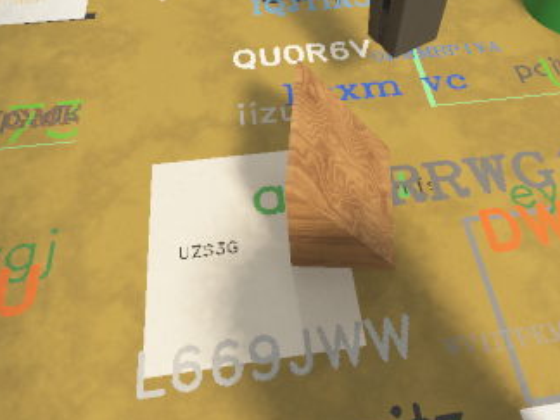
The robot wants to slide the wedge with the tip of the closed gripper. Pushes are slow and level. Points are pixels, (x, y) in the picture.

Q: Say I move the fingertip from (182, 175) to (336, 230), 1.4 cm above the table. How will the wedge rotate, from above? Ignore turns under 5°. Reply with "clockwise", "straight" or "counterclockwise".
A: counterclockwise
